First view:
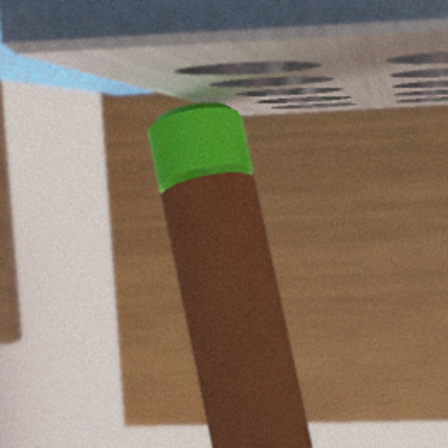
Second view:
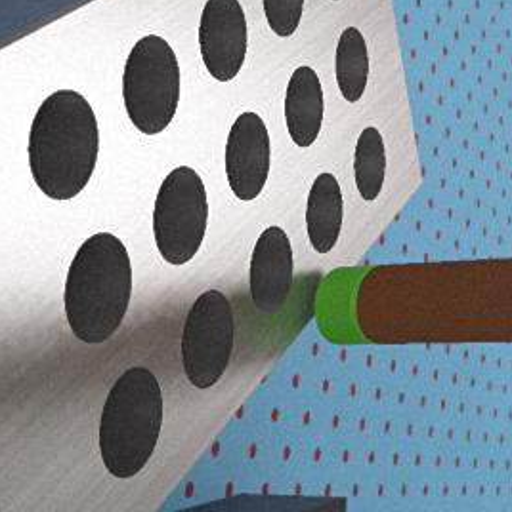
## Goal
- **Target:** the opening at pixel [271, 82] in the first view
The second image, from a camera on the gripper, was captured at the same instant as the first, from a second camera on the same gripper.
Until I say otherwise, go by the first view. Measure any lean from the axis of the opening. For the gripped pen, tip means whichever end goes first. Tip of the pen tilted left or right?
Left

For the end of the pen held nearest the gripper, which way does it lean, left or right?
right

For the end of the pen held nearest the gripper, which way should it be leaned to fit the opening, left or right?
left

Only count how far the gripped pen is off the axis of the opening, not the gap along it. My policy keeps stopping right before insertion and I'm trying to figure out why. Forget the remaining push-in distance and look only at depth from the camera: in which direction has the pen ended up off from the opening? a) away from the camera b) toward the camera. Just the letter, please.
a

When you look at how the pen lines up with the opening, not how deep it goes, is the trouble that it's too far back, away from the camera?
Yes

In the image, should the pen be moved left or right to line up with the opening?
Right

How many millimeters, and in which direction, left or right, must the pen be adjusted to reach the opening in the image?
8.2 mm, right

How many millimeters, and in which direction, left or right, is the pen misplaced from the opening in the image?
8.2 mm, left

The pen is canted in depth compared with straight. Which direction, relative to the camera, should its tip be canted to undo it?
Toward the camera

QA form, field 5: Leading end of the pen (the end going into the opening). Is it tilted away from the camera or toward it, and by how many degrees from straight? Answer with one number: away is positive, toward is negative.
16°
